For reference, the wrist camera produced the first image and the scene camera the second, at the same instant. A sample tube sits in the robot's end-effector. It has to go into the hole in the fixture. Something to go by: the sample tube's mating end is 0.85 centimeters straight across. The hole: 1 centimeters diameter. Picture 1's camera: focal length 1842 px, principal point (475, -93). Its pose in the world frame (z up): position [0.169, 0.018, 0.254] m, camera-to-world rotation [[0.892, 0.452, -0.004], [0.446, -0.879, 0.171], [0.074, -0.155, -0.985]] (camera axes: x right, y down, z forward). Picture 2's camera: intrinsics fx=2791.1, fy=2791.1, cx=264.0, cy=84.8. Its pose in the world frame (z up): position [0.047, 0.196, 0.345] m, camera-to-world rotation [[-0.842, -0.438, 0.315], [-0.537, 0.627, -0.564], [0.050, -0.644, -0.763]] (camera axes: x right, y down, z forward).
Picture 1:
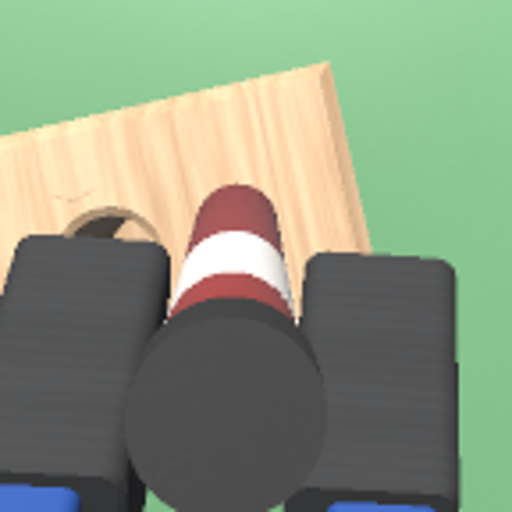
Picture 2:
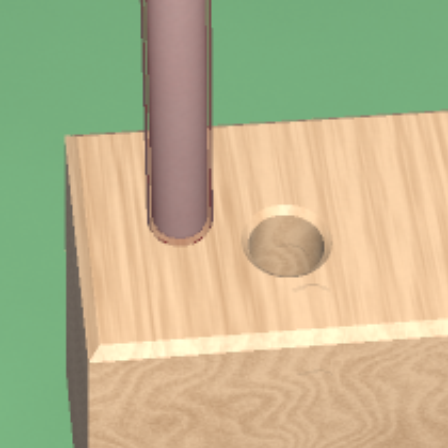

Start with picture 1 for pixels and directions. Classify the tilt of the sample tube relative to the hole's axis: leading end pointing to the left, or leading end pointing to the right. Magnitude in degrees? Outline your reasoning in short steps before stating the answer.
Leading end at (236, 224)
50 mm back along its center line: (233, 289)
If it were straight, that would be at (201, 233)
The difference has a component of 32.9 px to the right
At about 13.12 px/mm, that's 32.9 / 13.12 = 2.5 mm
Its back end leans asin(2.5 / 50) = 3° that way, so its leading end points to the left
Answer: left, 3°

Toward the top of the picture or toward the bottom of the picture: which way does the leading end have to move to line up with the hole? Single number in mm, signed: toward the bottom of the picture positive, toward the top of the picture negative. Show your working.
Leading end at (236, 224), hole at (108, 263)
Gap along the axis ≈ 6.4 mm
Pushed straight in, it lands at (240, 223)
Its miss has a component of 40.1 px toward the top of the picture
Scale that way ≈ 9.54 px/mm
Offset = 40.1 / 9.54 = 4.2 mm
Answer: 4.2

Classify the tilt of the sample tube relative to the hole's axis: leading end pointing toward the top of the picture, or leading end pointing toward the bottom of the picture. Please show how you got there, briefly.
Leading end at (236, 224)
50 mm back along its center line: (233, 289)
If it were straight, that would be at (201, 233)
The difference has a component of 55.6 px toward the bottom of the picture
At about 13.26 px/mm, that's 55.6 / 13.26 = 4.2 mm
Its back end leans asin(4.2 / 50) = 5° that way, so its leading end points toward the top of the picture
Answer: up
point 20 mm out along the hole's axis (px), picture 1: (83, 271)
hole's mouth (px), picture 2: (286, 240)
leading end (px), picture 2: (180, 224)
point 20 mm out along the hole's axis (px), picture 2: (295, 145)
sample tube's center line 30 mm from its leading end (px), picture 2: (176, 57)
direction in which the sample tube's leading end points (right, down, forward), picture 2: [-0.01, 0.71, 0.70]
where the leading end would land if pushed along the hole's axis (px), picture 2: (178, 254)

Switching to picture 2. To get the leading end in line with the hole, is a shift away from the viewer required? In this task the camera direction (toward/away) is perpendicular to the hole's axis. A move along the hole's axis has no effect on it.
yes

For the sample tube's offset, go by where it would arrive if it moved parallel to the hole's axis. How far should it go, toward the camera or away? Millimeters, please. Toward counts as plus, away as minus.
-3.4 mm
